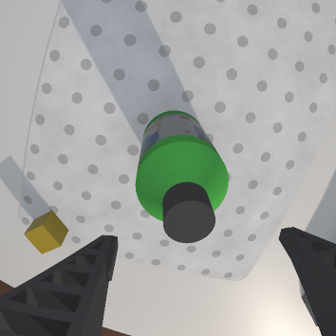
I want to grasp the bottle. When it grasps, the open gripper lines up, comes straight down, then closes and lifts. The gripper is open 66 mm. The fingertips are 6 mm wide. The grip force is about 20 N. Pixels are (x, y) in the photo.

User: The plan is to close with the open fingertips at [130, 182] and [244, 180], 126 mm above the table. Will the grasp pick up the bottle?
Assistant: No
